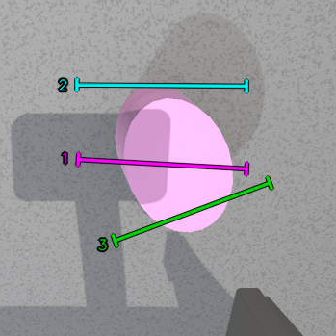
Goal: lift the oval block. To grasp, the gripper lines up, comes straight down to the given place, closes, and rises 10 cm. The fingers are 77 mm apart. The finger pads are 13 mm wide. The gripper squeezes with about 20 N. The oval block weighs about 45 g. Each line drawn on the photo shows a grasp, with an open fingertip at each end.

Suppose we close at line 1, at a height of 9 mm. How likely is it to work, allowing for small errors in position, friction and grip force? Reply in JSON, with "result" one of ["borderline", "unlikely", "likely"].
{"result": "likely"}
